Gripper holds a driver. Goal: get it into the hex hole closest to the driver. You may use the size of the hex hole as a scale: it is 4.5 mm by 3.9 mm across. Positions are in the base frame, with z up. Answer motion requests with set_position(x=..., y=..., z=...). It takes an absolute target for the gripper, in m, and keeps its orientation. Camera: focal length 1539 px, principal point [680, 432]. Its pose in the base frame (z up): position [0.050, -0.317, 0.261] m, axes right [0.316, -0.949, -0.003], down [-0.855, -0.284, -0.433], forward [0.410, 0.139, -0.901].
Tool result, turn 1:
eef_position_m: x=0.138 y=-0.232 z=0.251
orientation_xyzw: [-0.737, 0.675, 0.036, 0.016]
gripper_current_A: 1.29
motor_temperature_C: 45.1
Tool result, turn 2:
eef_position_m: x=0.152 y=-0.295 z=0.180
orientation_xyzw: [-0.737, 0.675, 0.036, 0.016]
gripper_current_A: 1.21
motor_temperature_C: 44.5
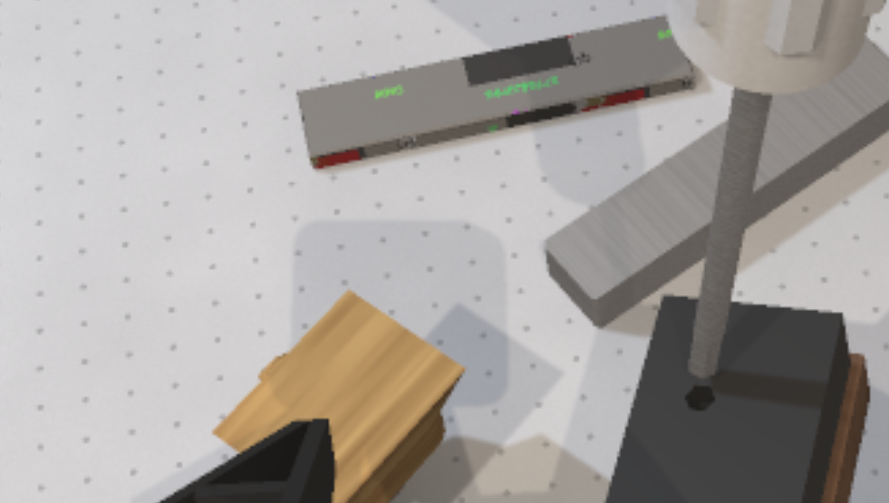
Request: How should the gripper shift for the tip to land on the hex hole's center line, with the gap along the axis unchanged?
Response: set_position(x=0.149, y=-0.295, z=0.180)
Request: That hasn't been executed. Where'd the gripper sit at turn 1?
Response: x=0.138 y=-0.232 z=0.251
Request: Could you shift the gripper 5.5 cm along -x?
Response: set_position(x=0.097, y=-0.295, z=0.180)
